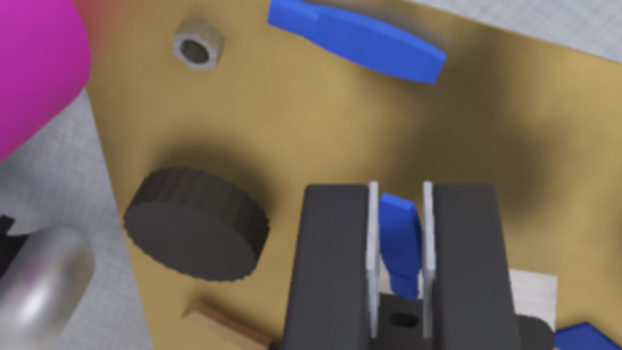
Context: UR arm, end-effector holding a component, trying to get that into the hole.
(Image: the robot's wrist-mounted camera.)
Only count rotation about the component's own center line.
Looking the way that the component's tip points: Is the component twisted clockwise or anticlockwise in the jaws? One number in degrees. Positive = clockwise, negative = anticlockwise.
24.7

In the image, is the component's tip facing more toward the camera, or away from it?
Away

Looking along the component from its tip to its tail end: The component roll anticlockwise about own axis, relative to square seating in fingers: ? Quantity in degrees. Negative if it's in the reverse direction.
24.7

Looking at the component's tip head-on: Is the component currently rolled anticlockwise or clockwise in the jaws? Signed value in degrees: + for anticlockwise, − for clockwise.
24.7
